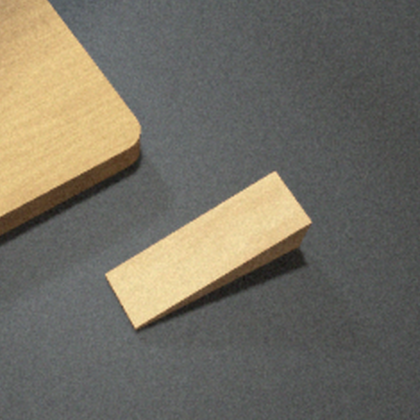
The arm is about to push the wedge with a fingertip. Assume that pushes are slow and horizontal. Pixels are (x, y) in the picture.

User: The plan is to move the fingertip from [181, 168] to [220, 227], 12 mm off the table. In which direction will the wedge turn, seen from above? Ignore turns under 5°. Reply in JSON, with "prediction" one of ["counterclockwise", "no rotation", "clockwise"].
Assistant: {"prediction": "no rotation"}
